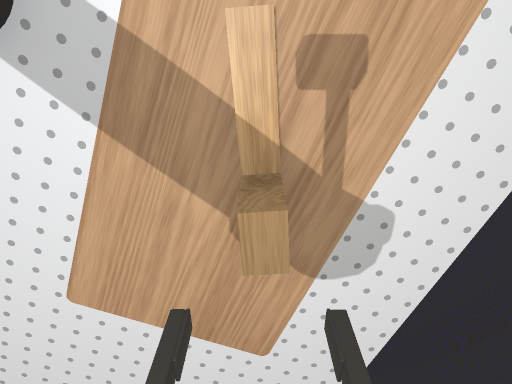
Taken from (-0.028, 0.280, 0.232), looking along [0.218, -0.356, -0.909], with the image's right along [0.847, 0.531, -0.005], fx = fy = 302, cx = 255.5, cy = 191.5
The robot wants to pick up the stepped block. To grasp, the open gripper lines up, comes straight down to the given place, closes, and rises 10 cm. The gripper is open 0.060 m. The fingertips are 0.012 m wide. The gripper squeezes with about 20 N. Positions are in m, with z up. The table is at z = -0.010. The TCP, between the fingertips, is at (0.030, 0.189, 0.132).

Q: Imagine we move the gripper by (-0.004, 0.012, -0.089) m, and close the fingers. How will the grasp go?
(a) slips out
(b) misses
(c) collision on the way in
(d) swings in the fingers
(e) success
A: e

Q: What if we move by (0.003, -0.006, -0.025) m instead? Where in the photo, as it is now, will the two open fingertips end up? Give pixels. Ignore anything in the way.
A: (201, 290) and (313, 290)

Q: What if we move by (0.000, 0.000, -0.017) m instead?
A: (198, 290) and (318, 290)
